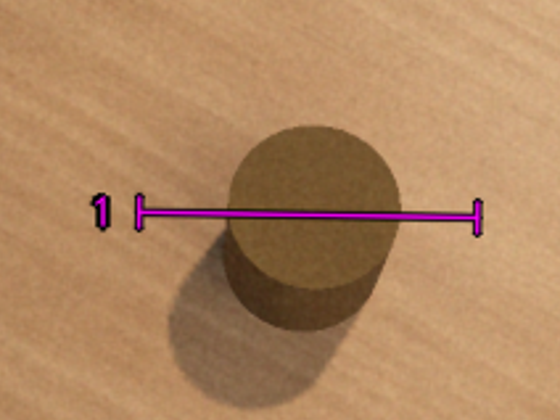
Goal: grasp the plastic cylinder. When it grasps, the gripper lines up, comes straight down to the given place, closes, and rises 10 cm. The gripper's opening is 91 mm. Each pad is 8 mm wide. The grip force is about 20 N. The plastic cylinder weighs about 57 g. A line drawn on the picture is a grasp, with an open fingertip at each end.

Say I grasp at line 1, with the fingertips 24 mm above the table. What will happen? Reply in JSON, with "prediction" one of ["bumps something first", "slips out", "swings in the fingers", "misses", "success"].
{"prediction": "success"}
